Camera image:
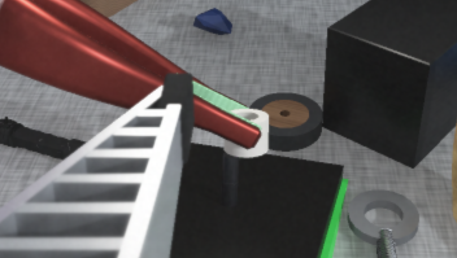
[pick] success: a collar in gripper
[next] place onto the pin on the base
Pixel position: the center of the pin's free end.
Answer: (231, 154)
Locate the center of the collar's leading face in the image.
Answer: (246, 149)
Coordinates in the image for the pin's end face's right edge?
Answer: (239, 155)
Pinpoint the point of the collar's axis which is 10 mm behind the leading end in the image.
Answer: (246, 125)
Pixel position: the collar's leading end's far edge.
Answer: (246, 141)
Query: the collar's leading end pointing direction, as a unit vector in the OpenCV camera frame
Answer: [-0.01, 0.95, 0.32]
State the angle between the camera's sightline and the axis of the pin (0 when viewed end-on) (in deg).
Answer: 65
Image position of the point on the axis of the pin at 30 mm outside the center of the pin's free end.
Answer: (234, 83)
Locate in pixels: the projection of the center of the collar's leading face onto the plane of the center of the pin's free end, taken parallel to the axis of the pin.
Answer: (245, 154)
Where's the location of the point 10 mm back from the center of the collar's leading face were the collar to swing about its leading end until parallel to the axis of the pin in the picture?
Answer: (247, 126)
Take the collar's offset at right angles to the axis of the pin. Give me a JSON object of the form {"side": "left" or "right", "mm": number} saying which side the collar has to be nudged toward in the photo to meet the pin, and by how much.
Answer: {"side": "left", "mm": 5.8}
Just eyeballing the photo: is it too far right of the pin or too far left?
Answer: It's too far right.
